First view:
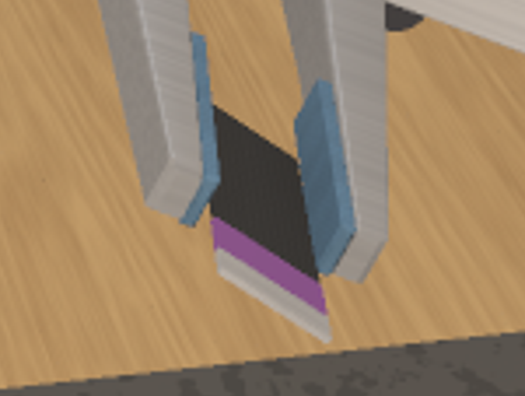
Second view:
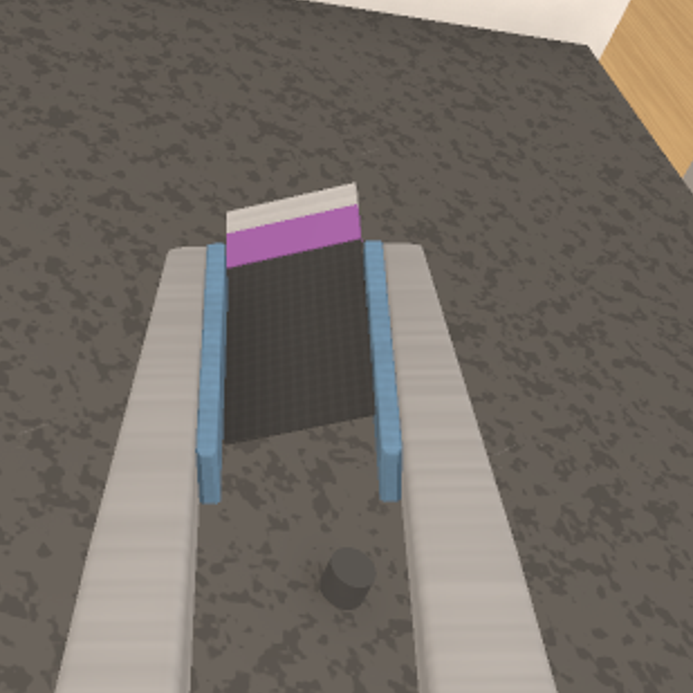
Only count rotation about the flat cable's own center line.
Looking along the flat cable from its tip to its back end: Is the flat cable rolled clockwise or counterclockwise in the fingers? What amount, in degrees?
Clockwise, 15°
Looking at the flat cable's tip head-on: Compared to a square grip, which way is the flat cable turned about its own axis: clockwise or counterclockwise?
Clockwise
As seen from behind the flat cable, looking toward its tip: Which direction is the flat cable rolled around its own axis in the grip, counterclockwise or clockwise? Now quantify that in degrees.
Counterclockwise, 15°
